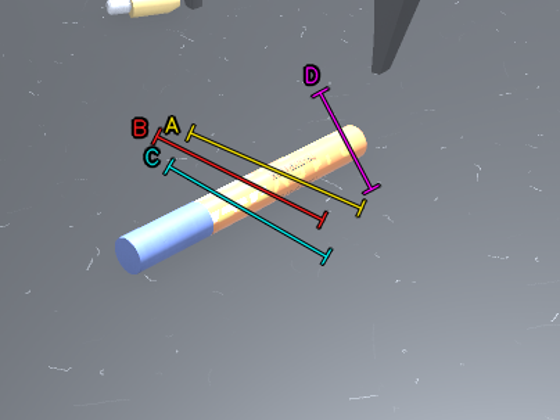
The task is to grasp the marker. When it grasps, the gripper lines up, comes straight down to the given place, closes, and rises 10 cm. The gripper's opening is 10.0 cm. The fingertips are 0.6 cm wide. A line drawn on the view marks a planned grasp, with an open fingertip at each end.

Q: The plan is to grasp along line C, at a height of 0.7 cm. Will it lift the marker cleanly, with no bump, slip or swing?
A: Yes
